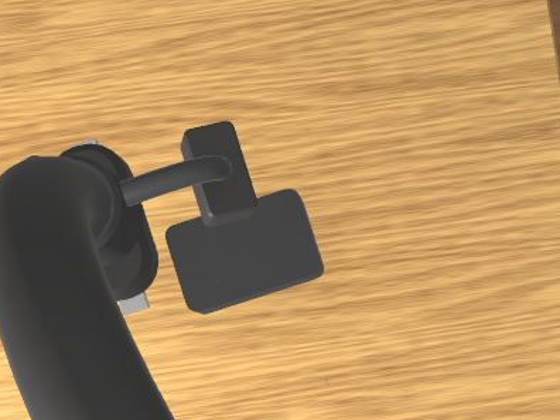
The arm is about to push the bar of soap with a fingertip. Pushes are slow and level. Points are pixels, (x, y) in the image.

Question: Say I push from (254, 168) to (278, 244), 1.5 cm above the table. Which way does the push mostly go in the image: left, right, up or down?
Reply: down

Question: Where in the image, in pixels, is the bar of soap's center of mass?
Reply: (245, 252)

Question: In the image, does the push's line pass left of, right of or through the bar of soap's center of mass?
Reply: Right of it

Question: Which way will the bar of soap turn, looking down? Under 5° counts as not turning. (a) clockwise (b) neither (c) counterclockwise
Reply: a
